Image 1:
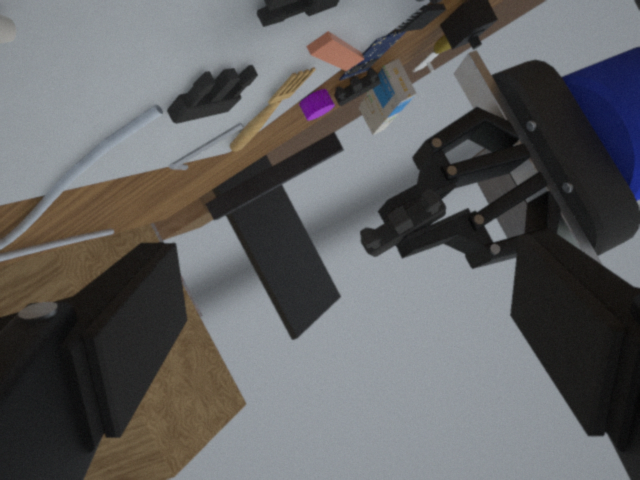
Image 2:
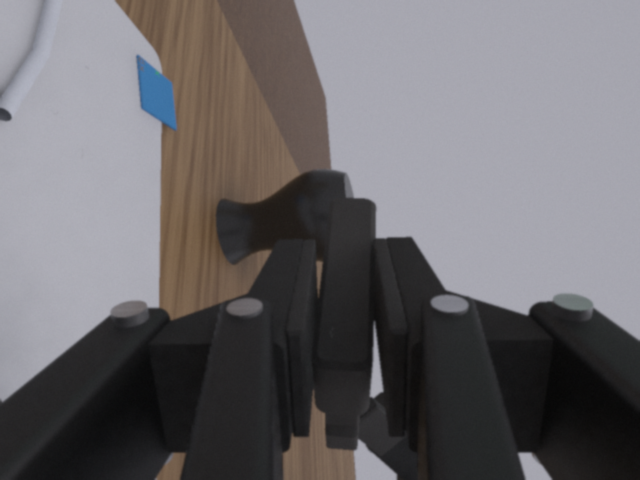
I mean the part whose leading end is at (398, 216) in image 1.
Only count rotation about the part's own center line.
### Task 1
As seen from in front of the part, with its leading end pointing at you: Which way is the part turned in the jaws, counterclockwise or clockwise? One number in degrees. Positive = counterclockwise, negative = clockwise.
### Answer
4

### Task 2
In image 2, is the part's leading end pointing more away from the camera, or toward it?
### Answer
Away
